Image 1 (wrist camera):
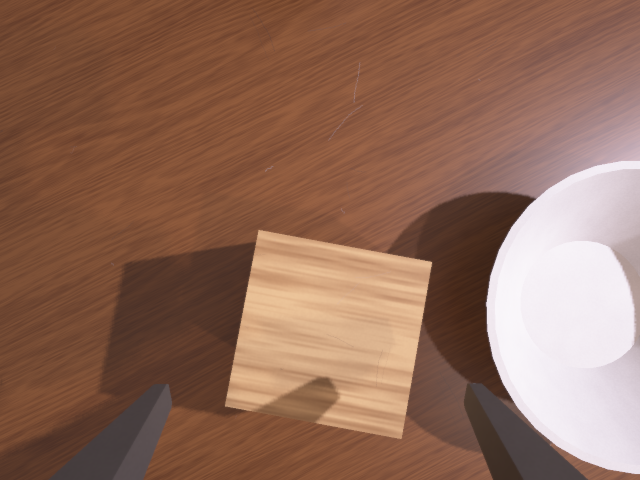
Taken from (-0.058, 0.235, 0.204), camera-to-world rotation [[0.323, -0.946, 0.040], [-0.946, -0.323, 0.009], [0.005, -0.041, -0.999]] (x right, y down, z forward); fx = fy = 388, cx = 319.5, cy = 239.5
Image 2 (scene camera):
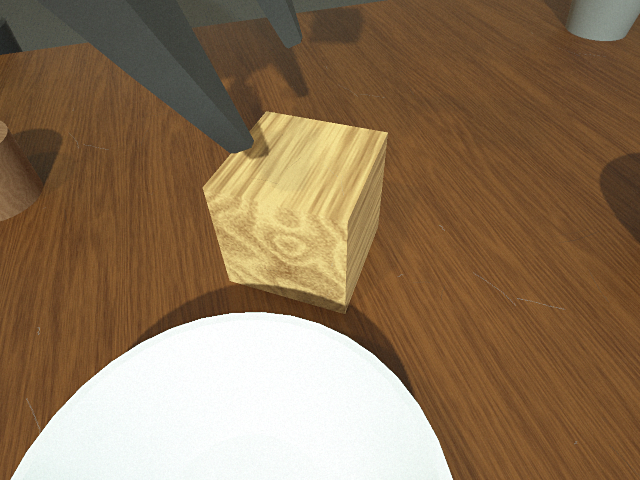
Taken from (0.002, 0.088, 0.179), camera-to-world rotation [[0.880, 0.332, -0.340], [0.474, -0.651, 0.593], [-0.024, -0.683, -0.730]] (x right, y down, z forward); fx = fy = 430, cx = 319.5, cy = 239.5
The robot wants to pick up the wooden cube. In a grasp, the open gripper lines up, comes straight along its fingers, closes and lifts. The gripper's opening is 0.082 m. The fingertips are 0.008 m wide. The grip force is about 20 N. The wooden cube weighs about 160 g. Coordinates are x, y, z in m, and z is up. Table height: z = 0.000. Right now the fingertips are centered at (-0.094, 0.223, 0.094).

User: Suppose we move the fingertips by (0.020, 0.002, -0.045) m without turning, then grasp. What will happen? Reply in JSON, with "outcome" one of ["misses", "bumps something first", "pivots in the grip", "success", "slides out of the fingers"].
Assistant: {"outcome": "success"}

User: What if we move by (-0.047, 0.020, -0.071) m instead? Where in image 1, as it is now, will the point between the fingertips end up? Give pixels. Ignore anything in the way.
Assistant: (244, 422)

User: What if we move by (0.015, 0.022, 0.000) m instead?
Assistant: (261, 315)
